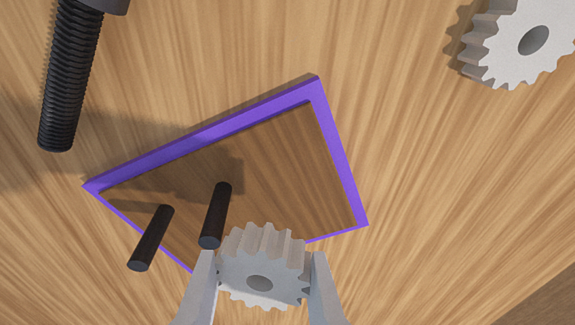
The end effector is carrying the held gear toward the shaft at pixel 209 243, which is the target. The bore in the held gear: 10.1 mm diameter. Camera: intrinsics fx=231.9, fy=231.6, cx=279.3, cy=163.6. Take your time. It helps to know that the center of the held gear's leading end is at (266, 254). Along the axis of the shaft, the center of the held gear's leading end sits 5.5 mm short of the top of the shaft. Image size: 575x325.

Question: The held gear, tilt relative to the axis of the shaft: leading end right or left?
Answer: Right
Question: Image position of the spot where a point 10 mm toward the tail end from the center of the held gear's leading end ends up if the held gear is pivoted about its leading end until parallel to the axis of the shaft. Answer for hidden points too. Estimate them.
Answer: (266, 278)
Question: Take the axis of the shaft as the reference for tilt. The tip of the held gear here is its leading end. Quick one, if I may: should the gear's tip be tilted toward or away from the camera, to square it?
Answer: Toward
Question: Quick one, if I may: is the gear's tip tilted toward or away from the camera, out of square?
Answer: Away
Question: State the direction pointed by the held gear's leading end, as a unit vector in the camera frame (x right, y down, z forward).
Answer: [0.16, -0.51, 0.84]
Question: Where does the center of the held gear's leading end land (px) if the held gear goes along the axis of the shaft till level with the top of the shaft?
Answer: (266, 243)
